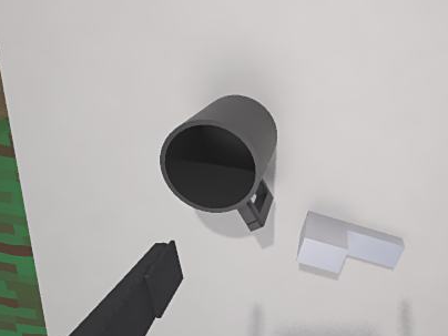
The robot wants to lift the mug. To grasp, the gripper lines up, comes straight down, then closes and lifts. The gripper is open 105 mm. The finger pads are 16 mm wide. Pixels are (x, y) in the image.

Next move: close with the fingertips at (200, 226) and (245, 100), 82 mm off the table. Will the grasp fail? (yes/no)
no
